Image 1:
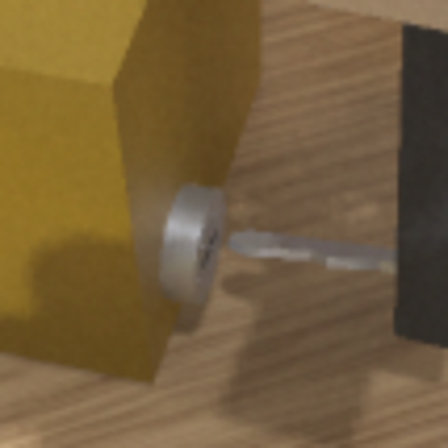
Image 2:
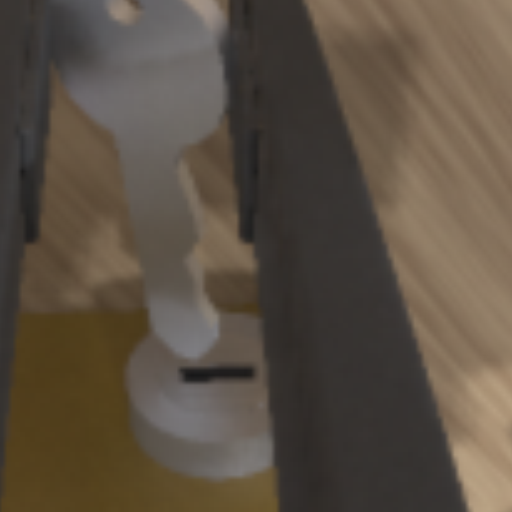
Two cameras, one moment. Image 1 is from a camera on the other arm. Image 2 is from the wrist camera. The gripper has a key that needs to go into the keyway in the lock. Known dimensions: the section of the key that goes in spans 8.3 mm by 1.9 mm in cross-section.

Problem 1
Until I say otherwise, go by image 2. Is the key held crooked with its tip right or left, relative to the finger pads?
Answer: Right

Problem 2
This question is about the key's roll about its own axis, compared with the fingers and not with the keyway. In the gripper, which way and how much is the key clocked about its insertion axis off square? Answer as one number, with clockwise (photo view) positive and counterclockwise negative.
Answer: 29.8°

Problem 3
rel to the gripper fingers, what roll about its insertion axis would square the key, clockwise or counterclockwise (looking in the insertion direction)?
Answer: counterclockwise

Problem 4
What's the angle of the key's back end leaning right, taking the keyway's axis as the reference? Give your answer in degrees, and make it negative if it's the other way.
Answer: -4.9

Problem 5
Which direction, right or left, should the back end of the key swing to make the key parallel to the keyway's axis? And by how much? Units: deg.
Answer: 4.9° right

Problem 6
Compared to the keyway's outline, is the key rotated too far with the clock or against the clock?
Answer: with

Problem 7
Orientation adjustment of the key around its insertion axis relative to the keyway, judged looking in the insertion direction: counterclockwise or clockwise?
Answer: counterclockwise
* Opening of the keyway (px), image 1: (209, 247)
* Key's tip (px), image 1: (229, 241)
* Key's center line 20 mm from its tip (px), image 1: (335, 254)
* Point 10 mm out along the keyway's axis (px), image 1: (261, 258)
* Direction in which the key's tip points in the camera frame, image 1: [-0.98, -0.14, 0.10]
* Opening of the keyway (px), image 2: (218, 373)
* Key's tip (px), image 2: (190, 352)
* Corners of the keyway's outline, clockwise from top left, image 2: (180, 368), (255, 364), (256, 379), (180, 383)
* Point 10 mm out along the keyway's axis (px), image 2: (216, 312)
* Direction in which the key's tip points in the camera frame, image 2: [0.14, 0.83, 0.53]
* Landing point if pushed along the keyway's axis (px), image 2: (190, 369)
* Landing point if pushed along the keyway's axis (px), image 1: (214, 238)

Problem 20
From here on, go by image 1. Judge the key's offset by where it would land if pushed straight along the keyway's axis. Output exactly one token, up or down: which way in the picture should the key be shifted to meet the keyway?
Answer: down

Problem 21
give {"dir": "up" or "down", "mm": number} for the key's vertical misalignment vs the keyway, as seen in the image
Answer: {"dir": "up", "mm": 2.0}

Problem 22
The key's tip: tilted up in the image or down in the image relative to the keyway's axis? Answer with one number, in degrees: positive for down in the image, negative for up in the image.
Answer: 3.7
